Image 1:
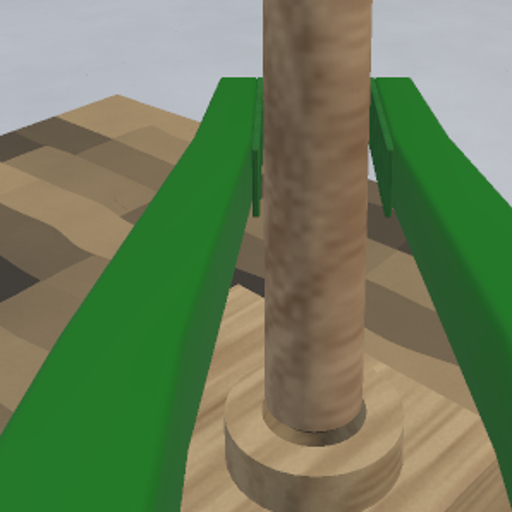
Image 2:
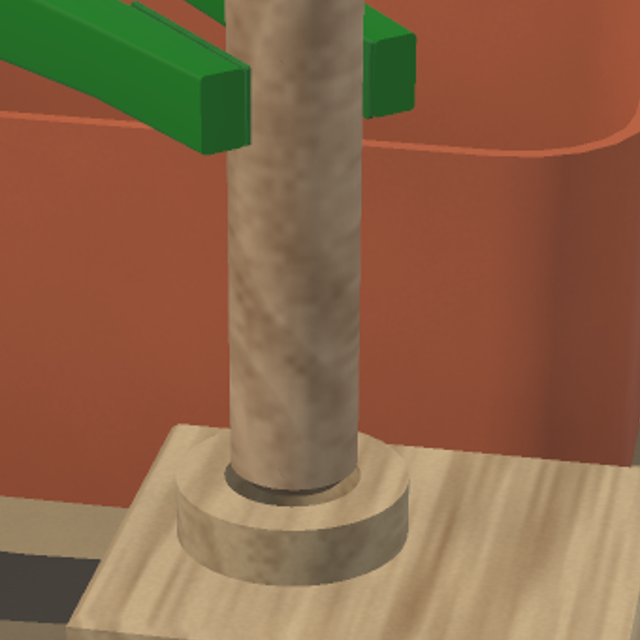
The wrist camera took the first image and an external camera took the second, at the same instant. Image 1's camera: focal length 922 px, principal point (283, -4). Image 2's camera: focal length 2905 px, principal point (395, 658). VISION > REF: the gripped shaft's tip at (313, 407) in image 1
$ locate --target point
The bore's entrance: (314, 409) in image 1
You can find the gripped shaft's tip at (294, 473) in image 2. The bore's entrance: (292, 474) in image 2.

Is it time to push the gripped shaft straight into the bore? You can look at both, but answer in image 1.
Yes. It's lined up and straight, so slide it straight in.
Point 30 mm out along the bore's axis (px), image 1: (315, 249)
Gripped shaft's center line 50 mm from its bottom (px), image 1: (316, 132)
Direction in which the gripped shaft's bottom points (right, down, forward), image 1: [0.00, 0.97, 0.25]
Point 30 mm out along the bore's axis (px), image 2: (292, 261)
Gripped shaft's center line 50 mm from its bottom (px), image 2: (294, 107)
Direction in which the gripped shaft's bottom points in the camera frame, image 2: [-0.02, 0.85, 0.52]
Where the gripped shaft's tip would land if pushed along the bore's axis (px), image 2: (294, 474)
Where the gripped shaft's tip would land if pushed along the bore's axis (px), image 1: (313, 408)

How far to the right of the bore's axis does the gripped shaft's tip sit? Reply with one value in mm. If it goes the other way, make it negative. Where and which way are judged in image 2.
0.2
